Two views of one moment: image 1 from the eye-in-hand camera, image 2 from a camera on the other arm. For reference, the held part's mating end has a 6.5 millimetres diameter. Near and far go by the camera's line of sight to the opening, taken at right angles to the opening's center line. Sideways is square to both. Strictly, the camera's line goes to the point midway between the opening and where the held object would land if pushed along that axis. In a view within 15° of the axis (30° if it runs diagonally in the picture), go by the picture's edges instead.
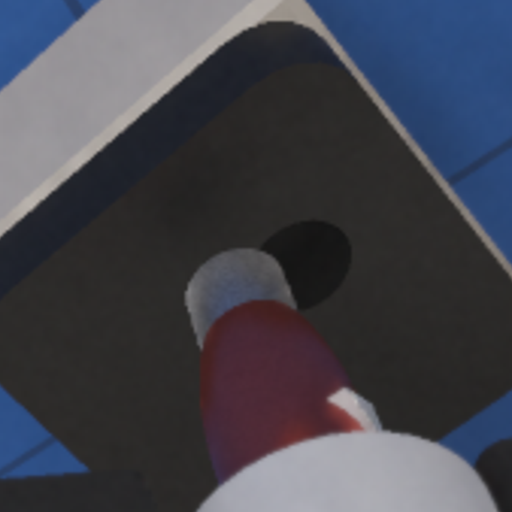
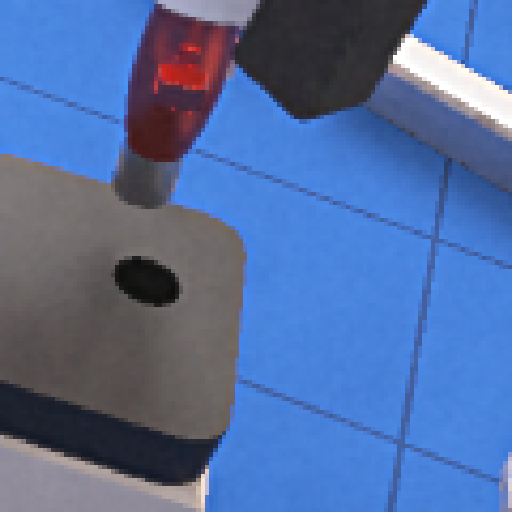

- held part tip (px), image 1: (234, 288)
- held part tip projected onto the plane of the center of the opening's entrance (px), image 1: (209, 243)
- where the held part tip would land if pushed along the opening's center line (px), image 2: (121, 232)
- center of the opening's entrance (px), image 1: (300, 267)
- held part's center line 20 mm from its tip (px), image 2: (189, 38)
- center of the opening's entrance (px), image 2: (147, 281)

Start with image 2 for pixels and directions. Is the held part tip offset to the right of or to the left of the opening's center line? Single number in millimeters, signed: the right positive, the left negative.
-4

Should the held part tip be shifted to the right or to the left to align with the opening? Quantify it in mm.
right, 4 mm
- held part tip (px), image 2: (141, 188)

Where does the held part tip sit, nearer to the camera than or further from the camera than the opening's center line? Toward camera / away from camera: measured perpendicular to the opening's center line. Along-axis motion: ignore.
further
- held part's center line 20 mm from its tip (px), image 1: (297, 467)
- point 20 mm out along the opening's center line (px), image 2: (213, 141)

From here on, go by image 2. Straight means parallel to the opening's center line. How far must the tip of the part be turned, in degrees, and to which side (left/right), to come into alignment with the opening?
5 degrees, left
